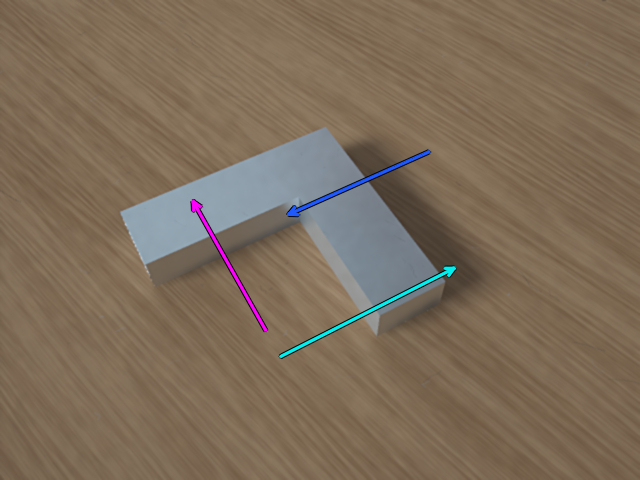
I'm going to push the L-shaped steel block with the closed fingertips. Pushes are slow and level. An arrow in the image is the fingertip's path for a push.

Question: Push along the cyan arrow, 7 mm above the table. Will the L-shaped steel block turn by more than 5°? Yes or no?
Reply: Yes

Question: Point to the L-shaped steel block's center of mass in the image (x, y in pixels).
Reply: [291, 221]
